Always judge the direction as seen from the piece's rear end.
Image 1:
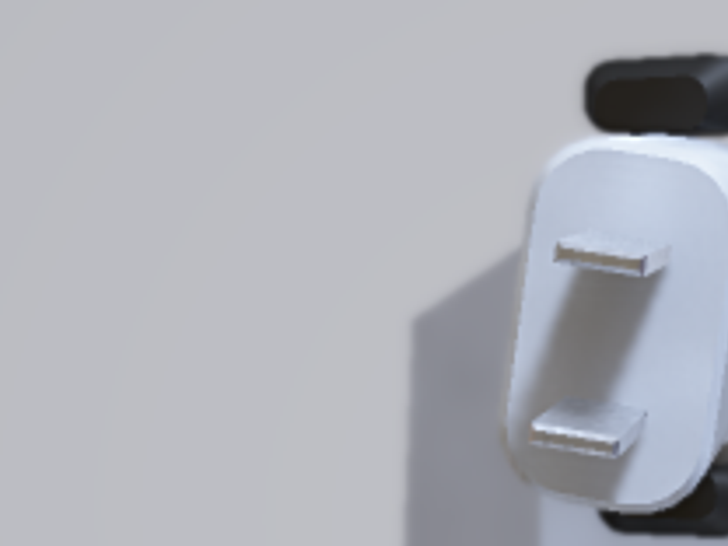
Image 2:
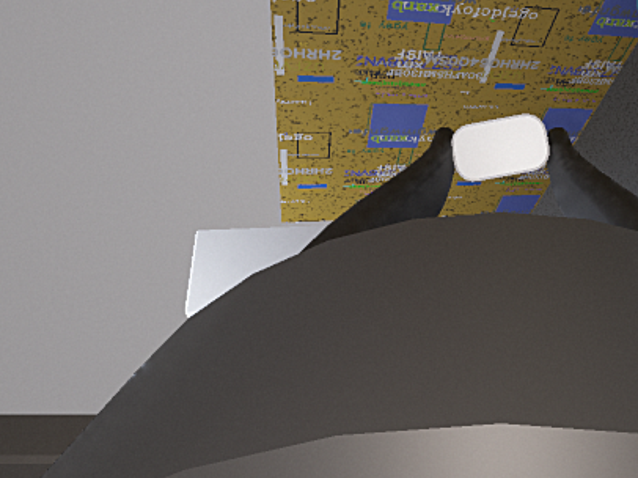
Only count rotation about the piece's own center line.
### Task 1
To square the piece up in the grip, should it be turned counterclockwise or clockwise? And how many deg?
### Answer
Clockwise, 10°
